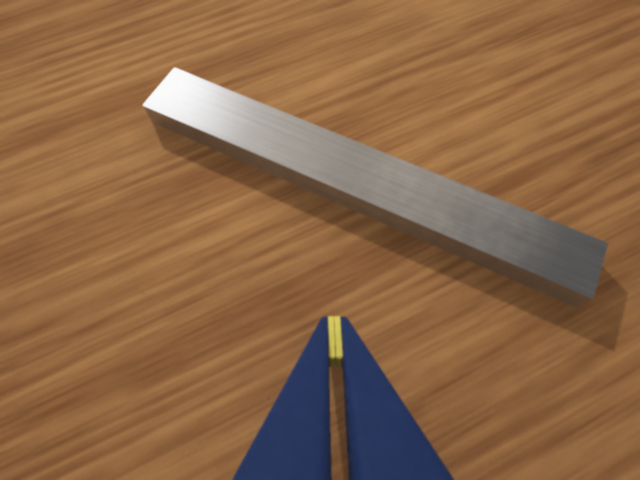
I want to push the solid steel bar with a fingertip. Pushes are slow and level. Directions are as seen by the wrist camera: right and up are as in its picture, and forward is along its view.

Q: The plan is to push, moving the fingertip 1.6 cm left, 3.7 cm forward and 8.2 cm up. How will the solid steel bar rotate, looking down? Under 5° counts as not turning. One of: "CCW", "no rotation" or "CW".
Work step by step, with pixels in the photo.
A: The push goes from (334, 320) to (299, 139).
In the photo, it goes mostly up.
The center of mass is at (355, 176).
The push's line passes left of the center of mass.
Pushing up, left of the center of mass, turns it clockwise.
Answer: CW
